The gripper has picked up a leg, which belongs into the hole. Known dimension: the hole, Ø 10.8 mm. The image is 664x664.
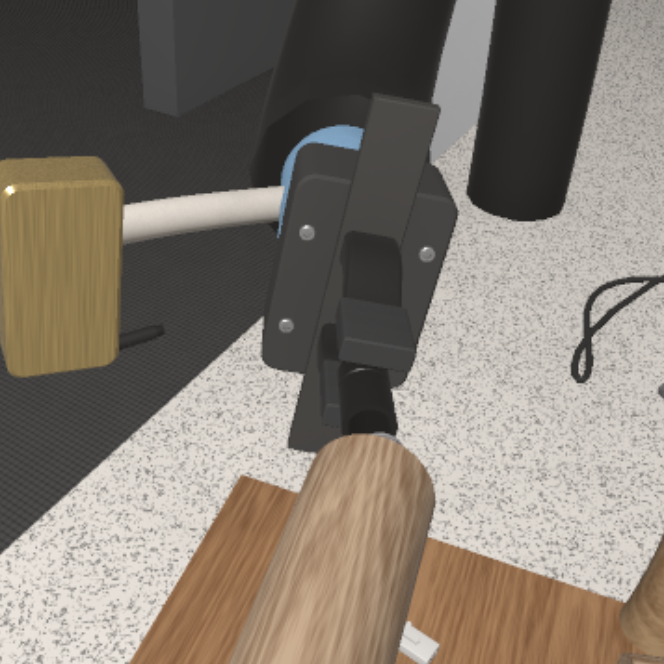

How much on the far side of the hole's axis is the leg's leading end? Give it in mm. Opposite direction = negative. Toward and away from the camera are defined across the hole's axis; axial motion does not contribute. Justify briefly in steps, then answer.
Tip at (382, 453), hole at (369, 428)
Gap along the axis ≈ 31.3 mm
Pushed straight in, it lands at (370, 367)
Its miss has a component of 60.2 px towards the camera
Scale that way ≈ 3.46 px/mm
Offset = 60.2 / 3.46 = 17.4 mm
Final answer: -17.4
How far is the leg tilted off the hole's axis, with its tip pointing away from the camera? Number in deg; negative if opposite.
11
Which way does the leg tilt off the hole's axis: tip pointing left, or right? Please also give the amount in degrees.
right, 13 deg
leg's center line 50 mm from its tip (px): (325, 624)
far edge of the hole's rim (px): (371, 445)
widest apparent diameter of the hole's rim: 45 px
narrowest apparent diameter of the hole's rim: 36 px
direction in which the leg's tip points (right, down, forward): [0.31, -0.31, 0.90]
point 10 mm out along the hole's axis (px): (372, 454)
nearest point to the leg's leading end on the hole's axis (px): (381, 519)
